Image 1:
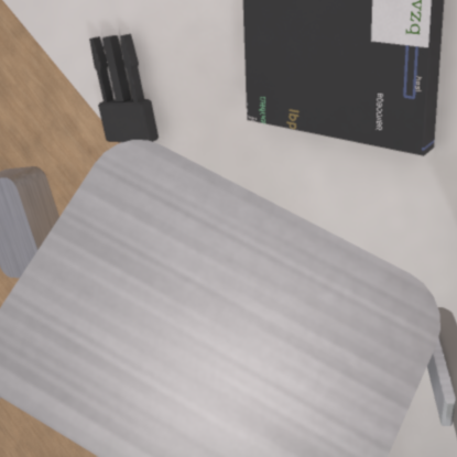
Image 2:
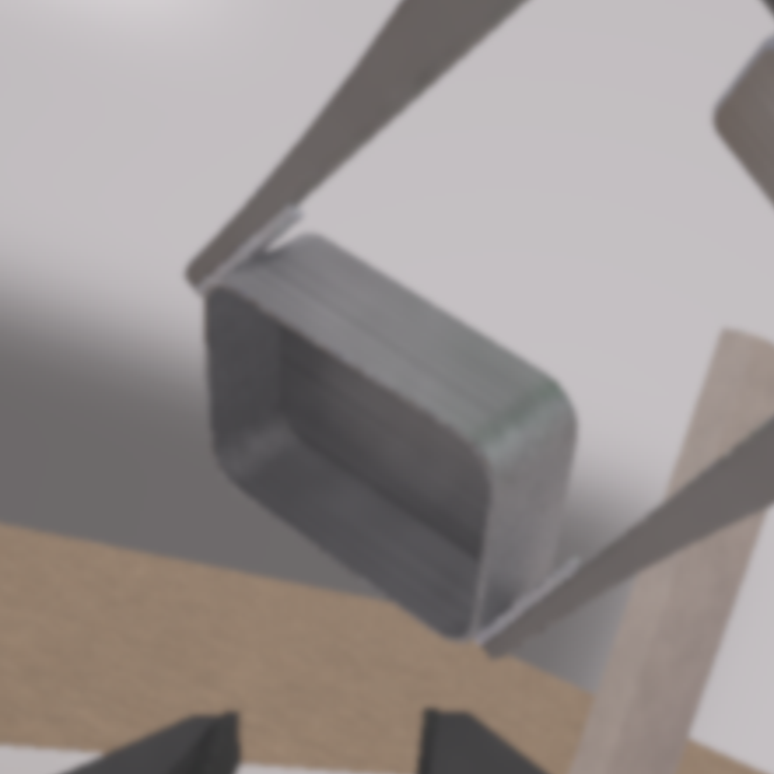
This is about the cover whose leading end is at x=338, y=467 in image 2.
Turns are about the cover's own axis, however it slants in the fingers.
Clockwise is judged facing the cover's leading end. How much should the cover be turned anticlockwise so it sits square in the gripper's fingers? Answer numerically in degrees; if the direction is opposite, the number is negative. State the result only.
-28
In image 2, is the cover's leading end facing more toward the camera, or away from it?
toward
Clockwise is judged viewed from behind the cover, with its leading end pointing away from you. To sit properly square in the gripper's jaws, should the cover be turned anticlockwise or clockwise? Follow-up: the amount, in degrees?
28° anticlockwise
